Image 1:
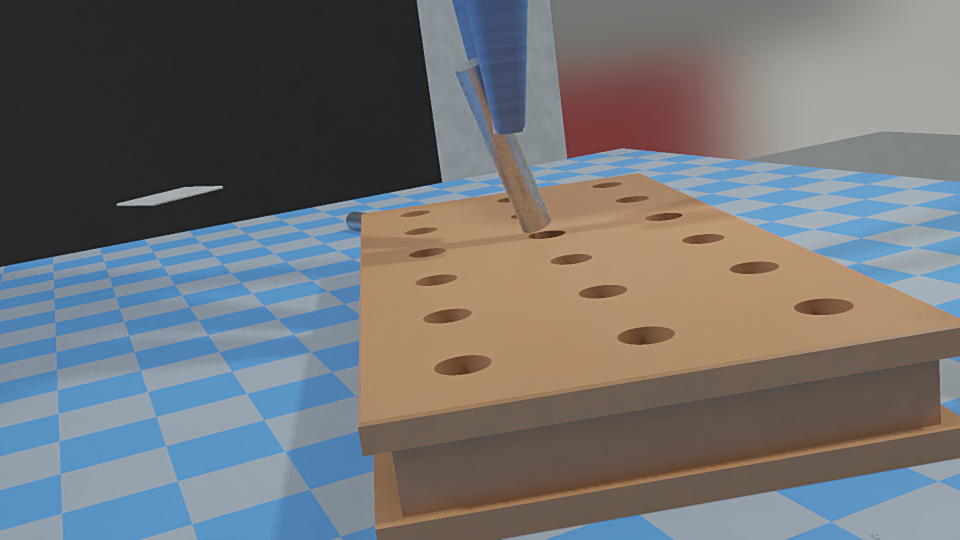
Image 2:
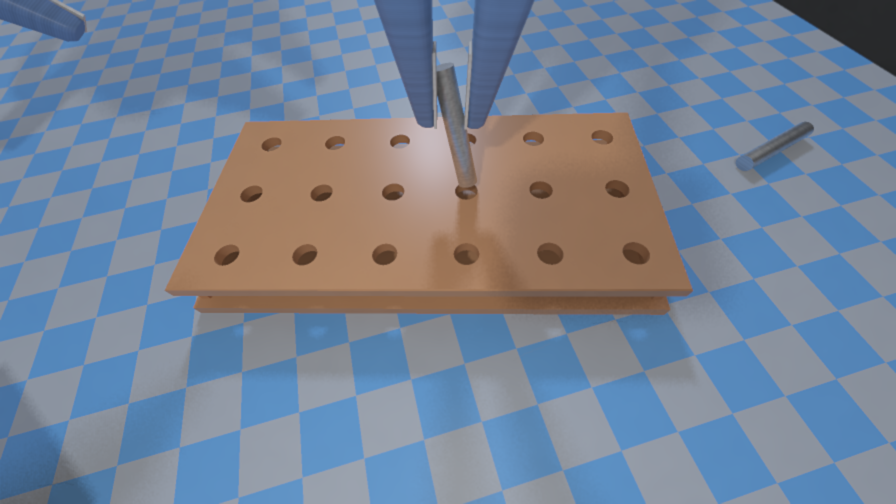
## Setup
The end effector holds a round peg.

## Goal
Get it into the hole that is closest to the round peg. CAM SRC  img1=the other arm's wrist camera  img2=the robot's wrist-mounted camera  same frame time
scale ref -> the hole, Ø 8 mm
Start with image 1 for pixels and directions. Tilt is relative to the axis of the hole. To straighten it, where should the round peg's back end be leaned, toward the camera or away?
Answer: It should be leaned away from the camera.

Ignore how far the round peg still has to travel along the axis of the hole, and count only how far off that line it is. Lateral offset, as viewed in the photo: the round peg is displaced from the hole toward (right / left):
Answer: Left

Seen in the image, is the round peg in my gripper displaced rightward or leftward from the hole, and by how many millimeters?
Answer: Leftward, 1.9 mm

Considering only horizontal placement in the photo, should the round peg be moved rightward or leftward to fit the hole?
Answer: It should be moved rightward.

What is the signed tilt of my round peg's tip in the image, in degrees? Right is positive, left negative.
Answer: 14.3°

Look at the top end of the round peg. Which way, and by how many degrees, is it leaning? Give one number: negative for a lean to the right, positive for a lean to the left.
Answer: +14.3°

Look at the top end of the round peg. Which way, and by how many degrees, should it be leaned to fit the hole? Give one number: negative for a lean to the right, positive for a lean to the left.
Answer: -14.3°
